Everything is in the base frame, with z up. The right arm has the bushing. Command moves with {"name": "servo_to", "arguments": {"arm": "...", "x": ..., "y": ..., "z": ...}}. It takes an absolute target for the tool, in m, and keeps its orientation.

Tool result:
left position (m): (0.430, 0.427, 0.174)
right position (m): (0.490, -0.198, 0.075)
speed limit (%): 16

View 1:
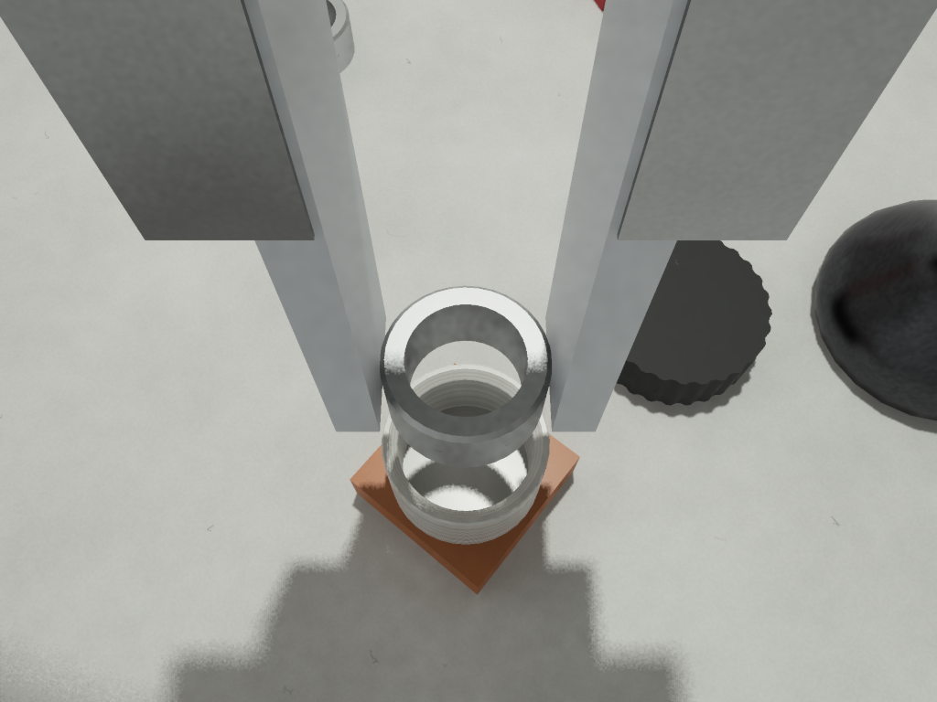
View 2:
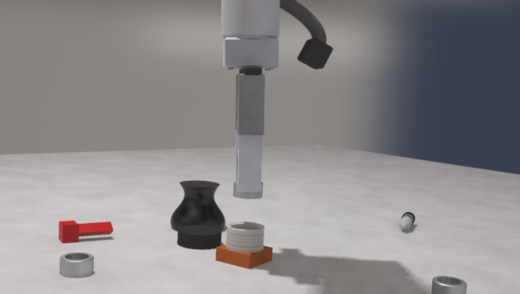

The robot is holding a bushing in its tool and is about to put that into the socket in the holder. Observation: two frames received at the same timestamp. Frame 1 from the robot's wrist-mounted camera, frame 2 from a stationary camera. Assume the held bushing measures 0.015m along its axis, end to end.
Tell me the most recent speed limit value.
16%

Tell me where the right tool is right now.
(0.490, -0.198, 0.075)
